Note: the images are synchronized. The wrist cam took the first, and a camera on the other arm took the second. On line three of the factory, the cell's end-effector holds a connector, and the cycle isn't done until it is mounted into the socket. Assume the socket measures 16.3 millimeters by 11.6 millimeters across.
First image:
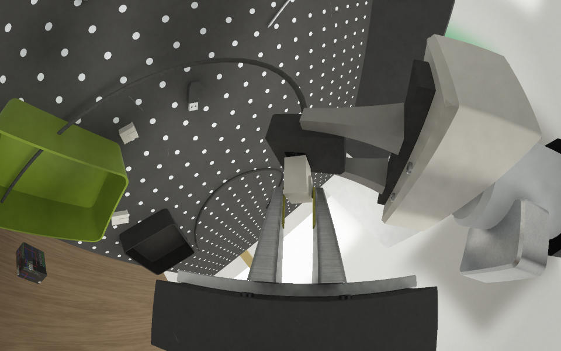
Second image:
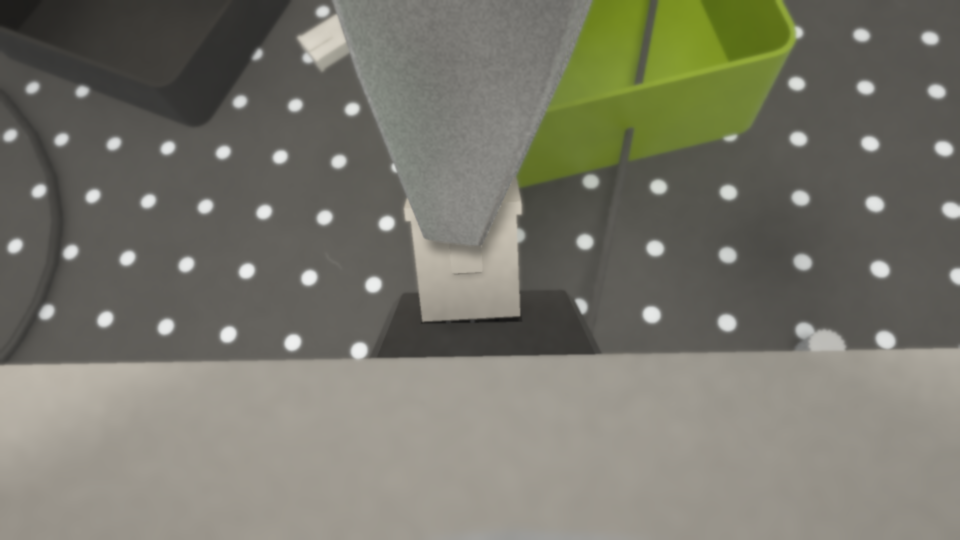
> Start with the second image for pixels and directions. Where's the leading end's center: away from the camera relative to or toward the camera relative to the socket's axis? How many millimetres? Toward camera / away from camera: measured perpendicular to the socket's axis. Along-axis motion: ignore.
0 mm

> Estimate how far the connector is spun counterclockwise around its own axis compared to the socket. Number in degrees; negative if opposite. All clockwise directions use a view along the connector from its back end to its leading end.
0

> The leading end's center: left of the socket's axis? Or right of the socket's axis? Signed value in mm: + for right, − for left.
0

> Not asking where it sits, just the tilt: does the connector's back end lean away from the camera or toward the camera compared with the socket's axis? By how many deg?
toward, 12°

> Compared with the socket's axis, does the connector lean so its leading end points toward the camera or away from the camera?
away

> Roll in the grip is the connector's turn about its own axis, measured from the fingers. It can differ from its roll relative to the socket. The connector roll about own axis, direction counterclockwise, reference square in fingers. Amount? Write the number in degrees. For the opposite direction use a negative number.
+12

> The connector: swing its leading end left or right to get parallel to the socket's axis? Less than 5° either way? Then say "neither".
neither

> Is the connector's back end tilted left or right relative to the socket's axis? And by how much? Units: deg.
left, 3°

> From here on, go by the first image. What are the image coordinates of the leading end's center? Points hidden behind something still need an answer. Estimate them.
[298, 162]

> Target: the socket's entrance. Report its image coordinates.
[298, 160]

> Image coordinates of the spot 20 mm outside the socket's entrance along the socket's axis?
[290, 195]

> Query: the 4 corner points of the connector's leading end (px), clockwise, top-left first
[284, 157], [305, 154], [310, 168], [291, 170]

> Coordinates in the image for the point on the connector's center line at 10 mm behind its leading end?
[298, 180]

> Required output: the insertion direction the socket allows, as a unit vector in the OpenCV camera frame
[0.23, -0.90, 0.38]

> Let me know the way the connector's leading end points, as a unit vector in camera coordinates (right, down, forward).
[0.02, -0.91, 0.41]

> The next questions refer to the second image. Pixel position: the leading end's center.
[471, 303]

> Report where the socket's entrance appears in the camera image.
[472, 311]

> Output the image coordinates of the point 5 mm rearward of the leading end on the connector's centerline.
[469, 276]

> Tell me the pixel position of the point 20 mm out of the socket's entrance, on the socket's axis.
[469, 192]

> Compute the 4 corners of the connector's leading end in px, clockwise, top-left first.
[427, 290], [515, 285], [520, 317], [422, 322]

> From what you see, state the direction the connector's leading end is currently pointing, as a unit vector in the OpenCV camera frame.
[0.06, 0.89, 0.44]

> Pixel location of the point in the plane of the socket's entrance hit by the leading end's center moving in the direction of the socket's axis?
[471, 311]

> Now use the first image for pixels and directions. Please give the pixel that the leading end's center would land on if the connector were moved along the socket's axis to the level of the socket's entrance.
[298, 160]
